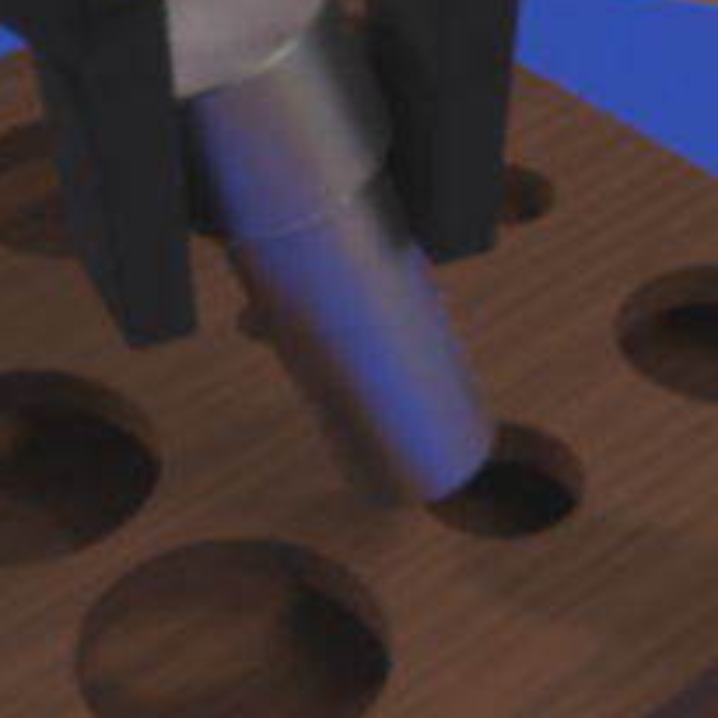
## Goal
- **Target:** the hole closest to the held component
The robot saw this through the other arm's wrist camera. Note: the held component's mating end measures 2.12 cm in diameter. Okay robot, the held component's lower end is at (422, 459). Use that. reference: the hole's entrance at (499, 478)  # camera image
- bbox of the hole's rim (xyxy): [412, 421, 585, 538]
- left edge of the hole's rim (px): (412, 475)
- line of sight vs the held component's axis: 52°
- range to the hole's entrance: 28.0 cm
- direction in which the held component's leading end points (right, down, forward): [0.35, 0.62, 0.70]
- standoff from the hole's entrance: 13.5 mm
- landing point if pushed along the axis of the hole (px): (421, 535)

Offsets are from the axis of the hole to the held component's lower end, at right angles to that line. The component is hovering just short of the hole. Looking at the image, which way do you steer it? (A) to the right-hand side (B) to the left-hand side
A

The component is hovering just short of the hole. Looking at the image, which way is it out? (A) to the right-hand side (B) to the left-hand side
B

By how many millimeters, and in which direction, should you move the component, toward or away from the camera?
11.8 mm away from the camera

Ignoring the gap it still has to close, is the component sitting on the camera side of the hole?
Yes

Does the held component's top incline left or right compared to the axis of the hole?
left
